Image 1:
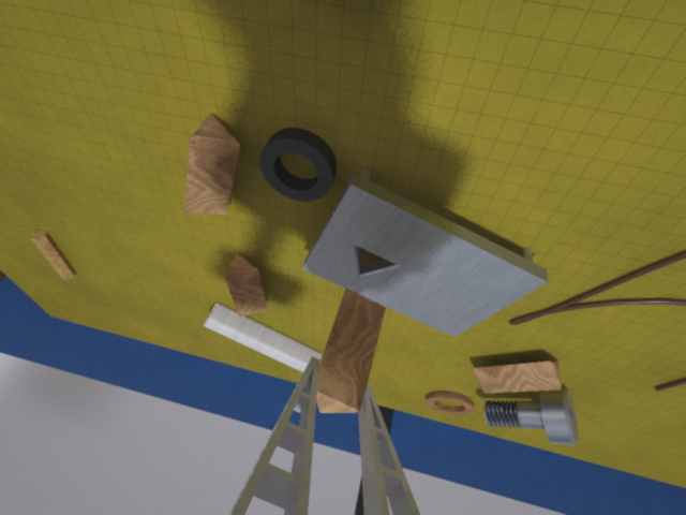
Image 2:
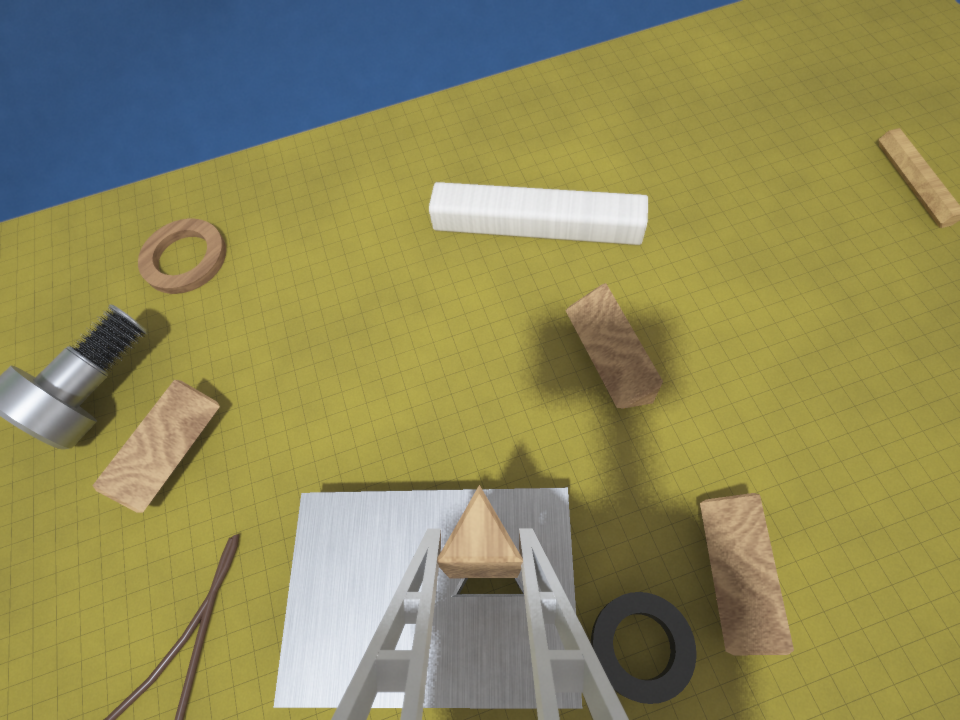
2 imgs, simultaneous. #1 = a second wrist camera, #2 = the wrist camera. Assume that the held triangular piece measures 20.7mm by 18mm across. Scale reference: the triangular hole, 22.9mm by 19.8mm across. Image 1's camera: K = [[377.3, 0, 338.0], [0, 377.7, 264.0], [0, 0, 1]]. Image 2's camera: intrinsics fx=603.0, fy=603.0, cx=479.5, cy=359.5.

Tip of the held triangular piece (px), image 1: (361, 301)
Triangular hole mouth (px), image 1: (370, 263)
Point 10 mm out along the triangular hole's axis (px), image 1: (366, 279)
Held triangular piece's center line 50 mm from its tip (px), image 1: (330, 403)
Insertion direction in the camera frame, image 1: [0.24, -0.76, 0.60]
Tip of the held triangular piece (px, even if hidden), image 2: (483, 557)
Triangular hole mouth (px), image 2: (489, 573)
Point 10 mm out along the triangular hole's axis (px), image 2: (487, 569)
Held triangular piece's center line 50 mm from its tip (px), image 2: (479, 535)
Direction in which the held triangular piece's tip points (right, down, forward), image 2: [0.02, 0.41, 0.91]
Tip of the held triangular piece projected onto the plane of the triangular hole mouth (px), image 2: (487, 567)
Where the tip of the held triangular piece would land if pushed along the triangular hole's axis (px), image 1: (370, 265)

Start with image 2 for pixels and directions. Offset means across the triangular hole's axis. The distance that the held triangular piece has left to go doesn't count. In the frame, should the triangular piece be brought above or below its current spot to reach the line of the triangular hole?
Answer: Below

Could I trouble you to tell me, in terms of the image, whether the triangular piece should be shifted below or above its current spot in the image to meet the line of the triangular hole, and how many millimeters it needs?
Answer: Below, 1.9 mm

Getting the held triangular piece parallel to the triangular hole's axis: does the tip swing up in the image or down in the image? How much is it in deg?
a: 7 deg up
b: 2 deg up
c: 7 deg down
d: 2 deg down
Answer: d

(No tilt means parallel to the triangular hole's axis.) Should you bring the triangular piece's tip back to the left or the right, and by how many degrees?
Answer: The right, 3°

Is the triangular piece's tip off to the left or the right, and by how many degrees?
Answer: The left, 3°

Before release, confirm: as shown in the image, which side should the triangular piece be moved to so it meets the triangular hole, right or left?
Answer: Right
